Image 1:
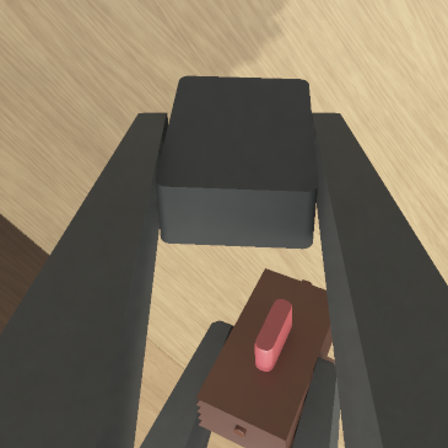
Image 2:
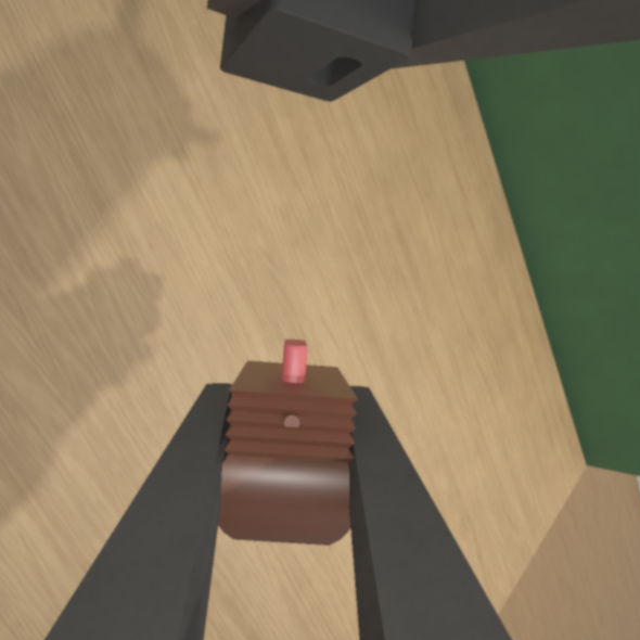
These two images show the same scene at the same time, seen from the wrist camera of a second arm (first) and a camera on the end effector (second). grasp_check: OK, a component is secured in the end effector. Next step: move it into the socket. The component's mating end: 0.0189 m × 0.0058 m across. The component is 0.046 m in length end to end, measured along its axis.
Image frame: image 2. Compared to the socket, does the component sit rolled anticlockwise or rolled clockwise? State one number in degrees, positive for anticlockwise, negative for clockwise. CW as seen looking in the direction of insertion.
23

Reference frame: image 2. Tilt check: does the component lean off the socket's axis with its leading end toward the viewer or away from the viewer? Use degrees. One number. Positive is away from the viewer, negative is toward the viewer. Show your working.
If it were straight, the component would be seen about 96° from end-on
It's seen about 95° from end-on
Its back end leans 96 - 95 = 1° toward the viewer, so its leading end points away from the viewer
Answer: 1

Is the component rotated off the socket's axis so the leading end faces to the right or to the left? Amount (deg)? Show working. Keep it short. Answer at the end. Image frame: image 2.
Leading end at (295, 342)
30 mm back along its center line: (286, 459)
If it were straight, that would be at (281, 458)
The difference has a component of 5.9 px to the right
At about 3.91 px/mm, that's 5.9 / 3.91 = 1.5 mm
Its back end leans asin(1.5 / 30) = 3° that way, so its leading end points to the left
Answer: 3° left

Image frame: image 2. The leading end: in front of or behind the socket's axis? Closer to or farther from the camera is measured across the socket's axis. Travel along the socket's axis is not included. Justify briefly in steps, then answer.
Image 2: leading end at (295, 342), socket at (333, 72)
Image 1: leading end at (273, 323), socket at (269, 181)
Let g be the gap along the axis, d the offset away from image 2's camera, and s the offset to the right in image 2
s ≈ -1.0 mm
In image 2 it looks 63.4 mm out along the axis: 0.93 g + 0.36 d = 63.4
In image 1 it looks 40.4 mm out along the axis: 0.72 g - 0.63 d + 0.27 s = 40.4
Solving: g = 64.6 mm, d = 9.3 mm
Answer: behind
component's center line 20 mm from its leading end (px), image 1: (274, 366)
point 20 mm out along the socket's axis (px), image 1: (267, 242)
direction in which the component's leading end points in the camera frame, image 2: [0.07, -1.00, -0.02]
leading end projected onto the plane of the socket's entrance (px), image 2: (327, 86)
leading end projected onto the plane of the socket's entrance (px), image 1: (281, 156)
